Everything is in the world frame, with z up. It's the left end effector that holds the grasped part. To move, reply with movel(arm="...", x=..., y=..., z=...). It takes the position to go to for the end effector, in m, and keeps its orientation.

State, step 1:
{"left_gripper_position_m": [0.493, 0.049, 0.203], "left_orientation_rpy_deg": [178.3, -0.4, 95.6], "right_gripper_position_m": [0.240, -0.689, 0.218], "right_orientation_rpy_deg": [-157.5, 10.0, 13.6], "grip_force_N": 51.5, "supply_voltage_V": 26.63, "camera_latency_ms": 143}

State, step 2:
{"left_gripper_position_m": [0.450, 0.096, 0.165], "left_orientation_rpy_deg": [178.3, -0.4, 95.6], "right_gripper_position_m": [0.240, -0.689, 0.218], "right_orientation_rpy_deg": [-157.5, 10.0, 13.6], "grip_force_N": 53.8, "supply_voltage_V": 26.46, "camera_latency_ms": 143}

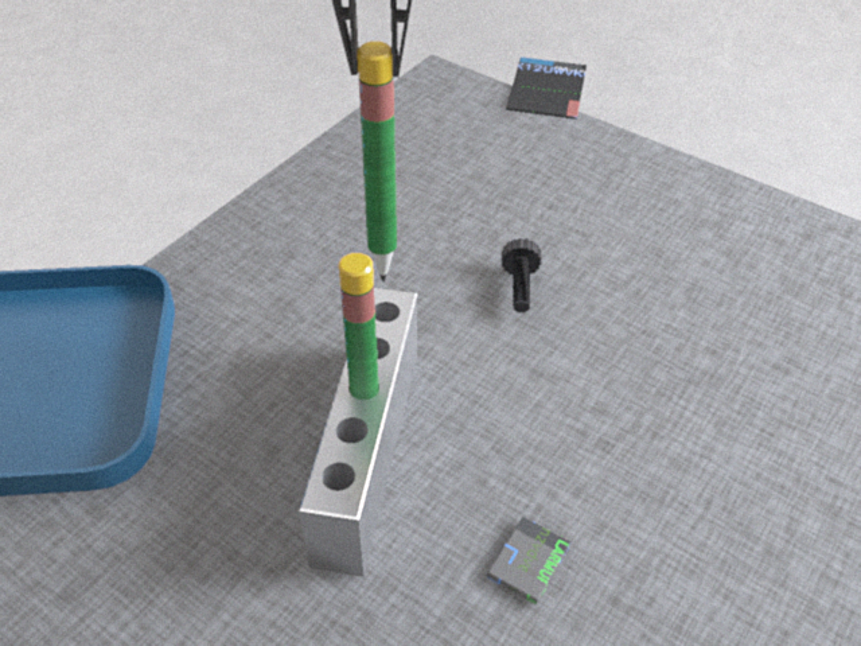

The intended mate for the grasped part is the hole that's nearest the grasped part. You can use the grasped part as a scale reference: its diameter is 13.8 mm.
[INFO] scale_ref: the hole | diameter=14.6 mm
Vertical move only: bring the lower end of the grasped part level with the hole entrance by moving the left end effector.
movel(arm="left", x=0.450, y=0.096, z=0.140)
